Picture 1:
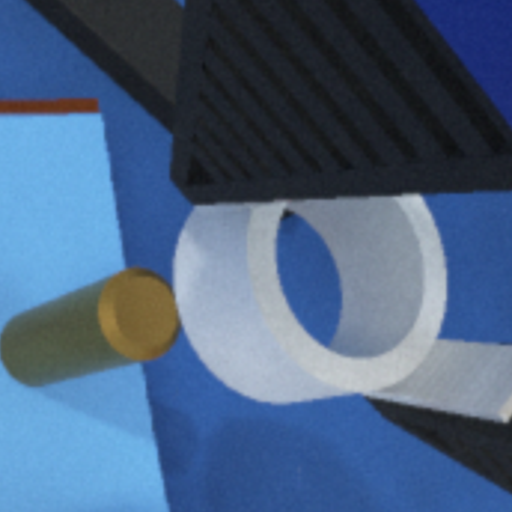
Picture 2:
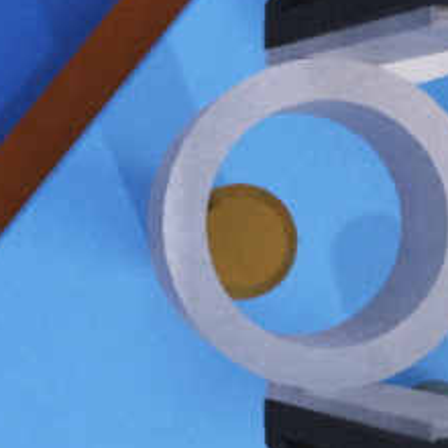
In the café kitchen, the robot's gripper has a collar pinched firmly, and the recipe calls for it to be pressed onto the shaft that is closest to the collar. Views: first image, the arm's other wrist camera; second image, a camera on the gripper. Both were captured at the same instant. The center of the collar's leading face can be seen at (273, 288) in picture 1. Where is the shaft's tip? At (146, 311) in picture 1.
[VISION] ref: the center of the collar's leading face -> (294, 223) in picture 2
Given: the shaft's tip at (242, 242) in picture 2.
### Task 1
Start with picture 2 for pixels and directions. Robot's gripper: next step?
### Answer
It's lined up and straight, so guide it straight on.
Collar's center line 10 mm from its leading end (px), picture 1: (315, 275)
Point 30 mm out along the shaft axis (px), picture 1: (241, 281)
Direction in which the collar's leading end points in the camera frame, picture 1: [-0.61, 0.18, 0.77]
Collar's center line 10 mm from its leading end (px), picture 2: (312, 223)
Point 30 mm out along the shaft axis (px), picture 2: (281, 245)
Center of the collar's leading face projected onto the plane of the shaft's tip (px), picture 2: (245, 223)
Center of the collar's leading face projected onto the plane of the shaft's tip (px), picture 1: (154, 323)
